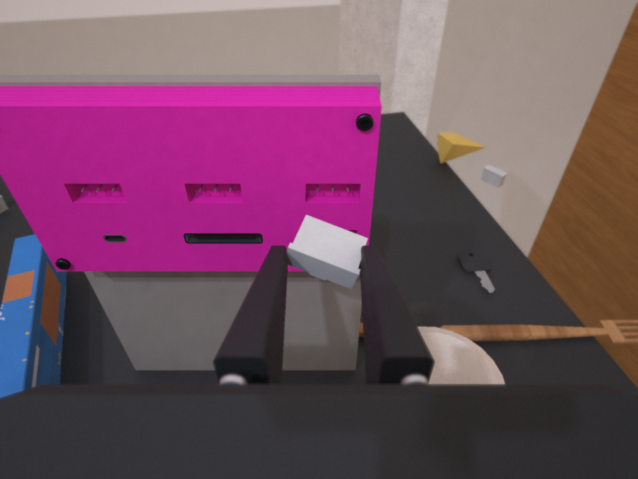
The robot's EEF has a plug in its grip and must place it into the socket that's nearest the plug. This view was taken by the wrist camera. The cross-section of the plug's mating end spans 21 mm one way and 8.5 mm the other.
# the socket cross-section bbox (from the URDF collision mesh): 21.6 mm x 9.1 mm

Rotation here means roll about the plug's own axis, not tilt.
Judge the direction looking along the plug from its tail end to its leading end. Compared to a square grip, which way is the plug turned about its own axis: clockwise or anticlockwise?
Clockwise
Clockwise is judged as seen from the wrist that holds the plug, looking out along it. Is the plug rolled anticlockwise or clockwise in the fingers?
Clockwise
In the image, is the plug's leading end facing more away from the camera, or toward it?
Away
